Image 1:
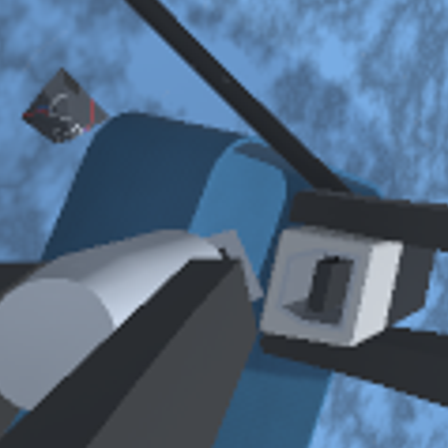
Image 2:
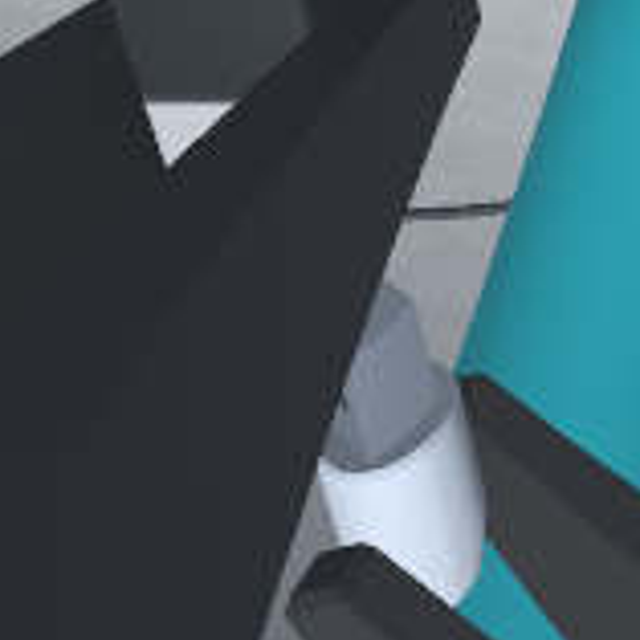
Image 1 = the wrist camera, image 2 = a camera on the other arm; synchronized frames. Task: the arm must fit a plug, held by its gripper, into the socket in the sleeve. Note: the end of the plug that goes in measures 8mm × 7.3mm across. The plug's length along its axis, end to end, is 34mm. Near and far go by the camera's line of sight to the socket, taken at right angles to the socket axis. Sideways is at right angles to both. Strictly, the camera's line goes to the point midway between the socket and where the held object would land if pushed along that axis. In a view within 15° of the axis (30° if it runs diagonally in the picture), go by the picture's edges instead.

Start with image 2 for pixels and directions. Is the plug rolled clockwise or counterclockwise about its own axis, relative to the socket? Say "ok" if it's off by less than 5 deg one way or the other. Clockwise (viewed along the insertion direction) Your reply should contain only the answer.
Counterclockwise

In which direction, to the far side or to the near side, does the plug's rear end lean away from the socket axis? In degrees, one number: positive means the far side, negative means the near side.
-5

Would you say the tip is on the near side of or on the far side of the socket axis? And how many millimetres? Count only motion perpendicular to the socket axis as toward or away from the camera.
5 mm to the far side

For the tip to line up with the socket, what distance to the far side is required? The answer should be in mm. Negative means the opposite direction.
-5
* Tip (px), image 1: (218, 275)
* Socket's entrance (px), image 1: (317, 287)
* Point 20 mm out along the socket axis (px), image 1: (252, 307)
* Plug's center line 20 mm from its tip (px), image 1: (132, 311)
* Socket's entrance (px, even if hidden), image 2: (319, 173)
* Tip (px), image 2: (359, 315)
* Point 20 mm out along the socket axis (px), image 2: (368, 346)
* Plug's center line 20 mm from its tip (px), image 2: (402, 474)
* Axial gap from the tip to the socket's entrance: 21 mm
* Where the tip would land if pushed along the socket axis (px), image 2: (309, 136)
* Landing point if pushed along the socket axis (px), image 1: (291, 259)
